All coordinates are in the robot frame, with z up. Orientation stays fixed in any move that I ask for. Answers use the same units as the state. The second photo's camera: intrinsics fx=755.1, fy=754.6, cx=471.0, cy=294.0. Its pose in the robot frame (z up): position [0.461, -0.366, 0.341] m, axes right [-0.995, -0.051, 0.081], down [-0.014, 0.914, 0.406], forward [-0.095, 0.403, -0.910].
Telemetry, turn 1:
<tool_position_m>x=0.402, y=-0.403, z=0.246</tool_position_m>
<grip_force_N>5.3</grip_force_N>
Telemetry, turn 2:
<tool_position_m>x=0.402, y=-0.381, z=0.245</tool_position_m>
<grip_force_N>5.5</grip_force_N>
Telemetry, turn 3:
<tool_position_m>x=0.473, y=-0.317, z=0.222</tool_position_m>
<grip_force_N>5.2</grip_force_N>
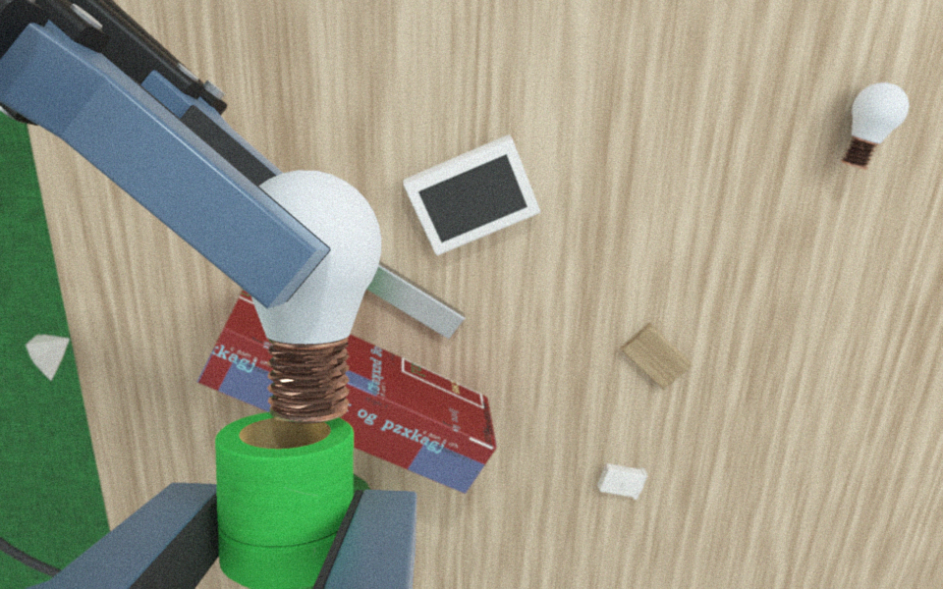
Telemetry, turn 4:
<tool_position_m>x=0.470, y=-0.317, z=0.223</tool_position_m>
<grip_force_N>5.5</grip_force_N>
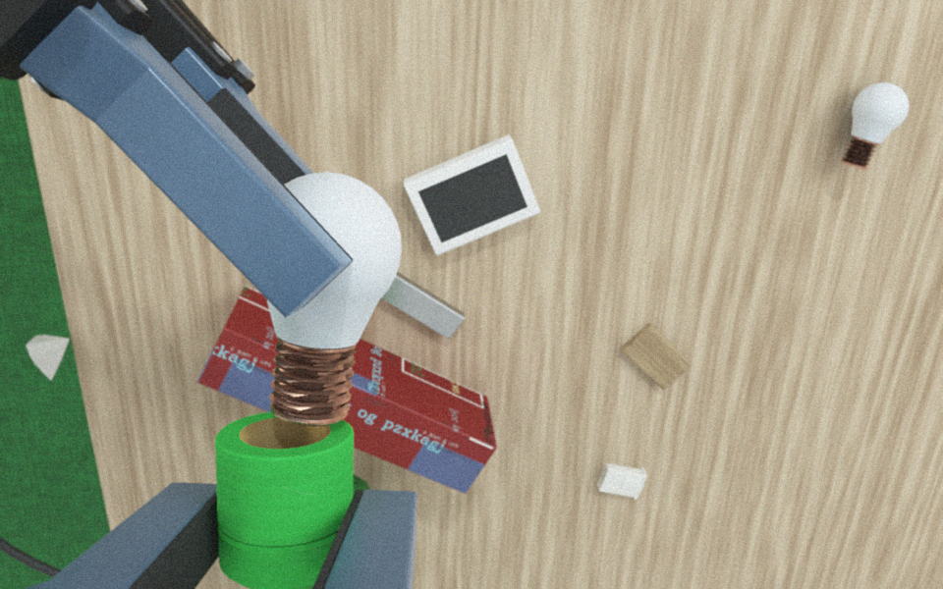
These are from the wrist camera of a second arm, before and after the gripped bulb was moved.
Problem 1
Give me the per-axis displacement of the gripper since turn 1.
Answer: x=0.068, y=0.086, z=-0.023

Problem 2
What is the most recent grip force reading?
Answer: 5.5 N

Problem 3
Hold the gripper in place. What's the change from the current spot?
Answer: x=0.000, y=0.000, z=0.000
